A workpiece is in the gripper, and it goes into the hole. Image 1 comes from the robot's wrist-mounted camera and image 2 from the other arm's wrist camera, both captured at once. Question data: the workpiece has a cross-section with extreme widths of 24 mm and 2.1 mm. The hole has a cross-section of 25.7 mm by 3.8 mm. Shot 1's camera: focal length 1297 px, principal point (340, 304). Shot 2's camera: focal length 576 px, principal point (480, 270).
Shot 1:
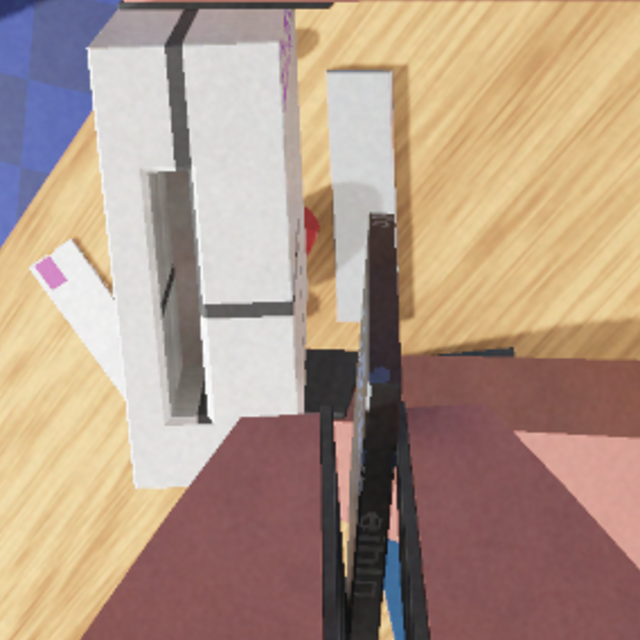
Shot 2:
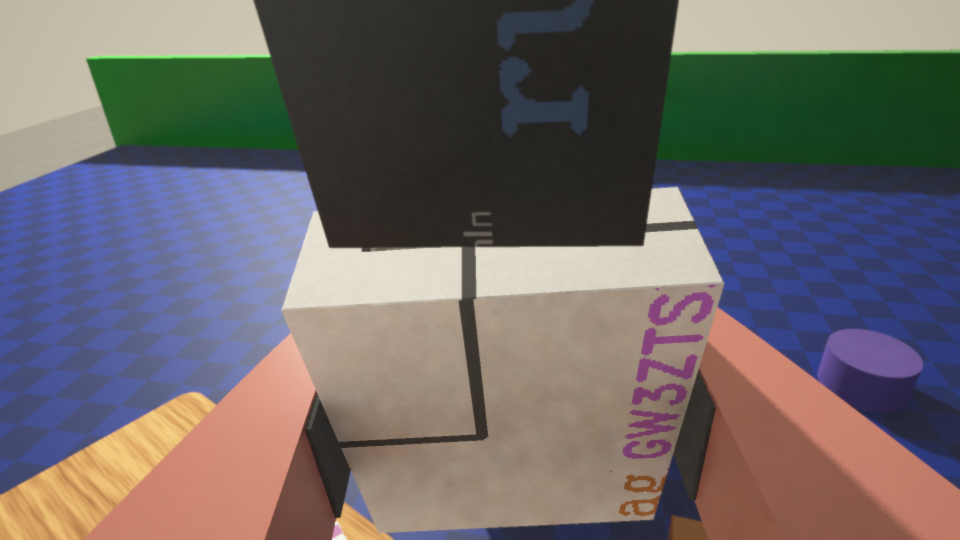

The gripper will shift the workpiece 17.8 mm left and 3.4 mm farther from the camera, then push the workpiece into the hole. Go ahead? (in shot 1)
No. Swing the workpiece's rear end 2 deg right, pivoting on its leading end. Turn it 5 deg counterclockwise, as seen from its rear end. Then make that move, and slide it straight in.
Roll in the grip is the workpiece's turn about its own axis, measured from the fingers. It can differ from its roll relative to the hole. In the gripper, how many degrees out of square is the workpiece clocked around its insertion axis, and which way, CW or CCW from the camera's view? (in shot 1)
7° CW
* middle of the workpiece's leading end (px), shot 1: (371, 343)
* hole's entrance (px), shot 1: (178, 301)
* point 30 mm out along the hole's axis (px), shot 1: (138, 455)
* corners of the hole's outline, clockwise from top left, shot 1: (146, 174), (187, 172), (207, 418), (170, 420)
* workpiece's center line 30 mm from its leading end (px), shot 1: (370, 535)
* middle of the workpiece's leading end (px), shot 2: (482, 240)
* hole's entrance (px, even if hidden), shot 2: (478, 230)
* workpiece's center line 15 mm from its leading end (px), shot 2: (466, 44)
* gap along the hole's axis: 13.4 mm
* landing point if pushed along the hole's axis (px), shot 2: (492, 351)
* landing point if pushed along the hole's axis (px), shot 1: (366, 285)
